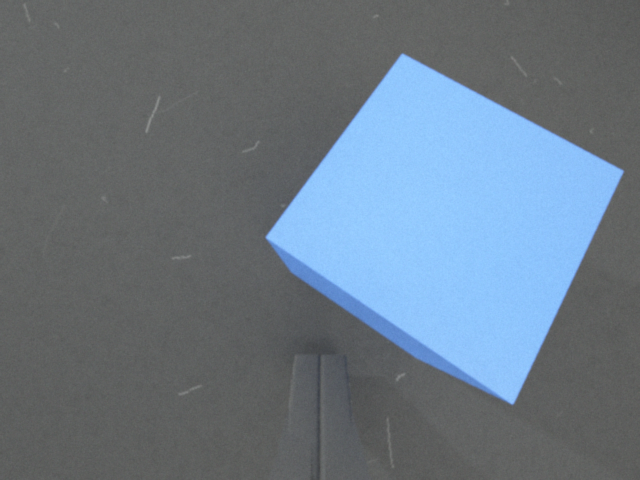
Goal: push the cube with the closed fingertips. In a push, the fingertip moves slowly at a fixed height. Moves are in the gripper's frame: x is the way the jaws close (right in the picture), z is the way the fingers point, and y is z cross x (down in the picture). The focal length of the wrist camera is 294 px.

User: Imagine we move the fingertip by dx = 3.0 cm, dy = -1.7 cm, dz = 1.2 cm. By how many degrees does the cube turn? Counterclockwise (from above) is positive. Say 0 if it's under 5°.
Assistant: 23

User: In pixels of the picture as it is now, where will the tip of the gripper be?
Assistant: [401, 305]

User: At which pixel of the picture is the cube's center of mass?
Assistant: [410, 236]

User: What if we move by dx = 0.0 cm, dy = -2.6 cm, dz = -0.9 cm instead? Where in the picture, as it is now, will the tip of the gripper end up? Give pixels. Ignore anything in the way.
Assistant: [320, 319]
